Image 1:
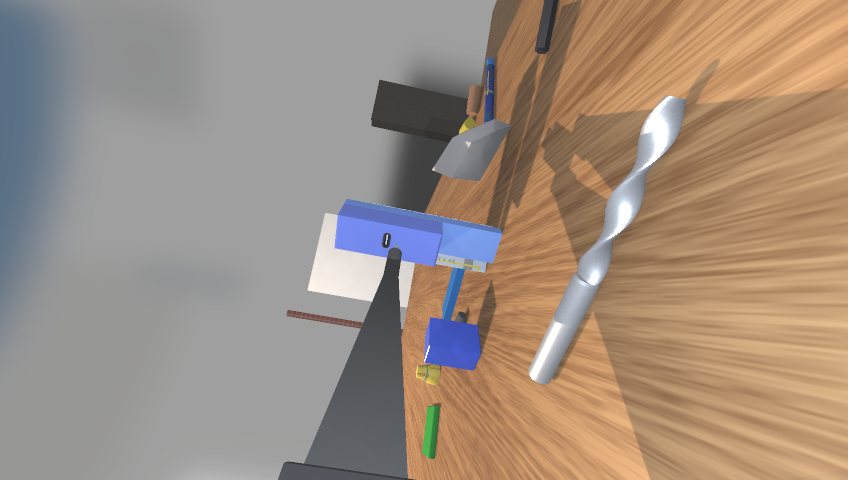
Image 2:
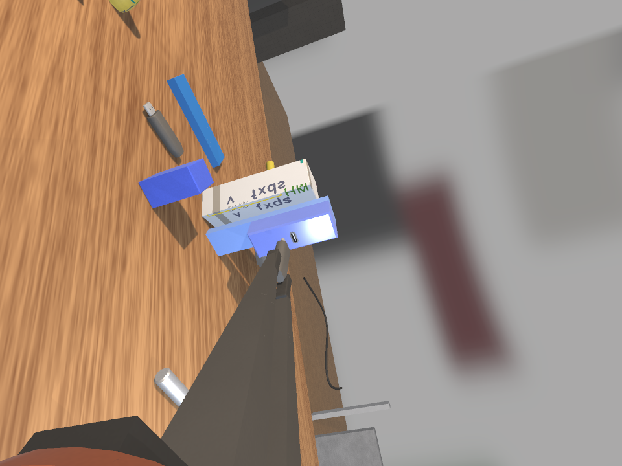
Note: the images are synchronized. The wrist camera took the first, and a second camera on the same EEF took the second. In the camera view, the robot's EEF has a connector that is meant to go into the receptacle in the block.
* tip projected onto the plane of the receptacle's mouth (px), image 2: (285, 237)
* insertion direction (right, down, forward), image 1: [0.02, -0.46, 0.89]
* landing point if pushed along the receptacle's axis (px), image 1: (396, 245)
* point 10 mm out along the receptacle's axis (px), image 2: (293, 245)
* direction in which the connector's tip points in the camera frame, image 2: [0.03, -0.49, 0.87]

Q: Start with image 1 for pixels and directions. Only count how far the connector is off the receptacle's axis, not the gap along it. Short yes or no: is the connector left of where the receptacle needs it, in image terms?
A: No

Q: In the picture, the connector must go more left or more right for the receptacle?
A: More left
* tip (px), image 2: (284, 242)
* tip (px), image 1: (395, 250)
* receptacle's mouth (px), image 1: (386, 240)

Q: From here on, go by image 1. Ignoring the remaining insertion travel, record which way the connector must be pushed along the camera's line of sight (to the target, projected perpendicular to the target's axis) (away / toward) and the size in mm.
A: Toward, 2 mm

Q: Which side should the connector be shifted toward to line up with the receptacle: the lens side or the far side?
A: the lens side
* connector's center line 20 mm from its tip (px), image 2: (281, 258)
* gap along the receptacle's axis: 7 mm
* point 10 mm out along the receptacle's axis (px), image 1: (384, 248)
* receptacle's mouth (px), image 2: (294, 237)
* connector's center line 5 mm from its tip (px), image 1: (394, 255)
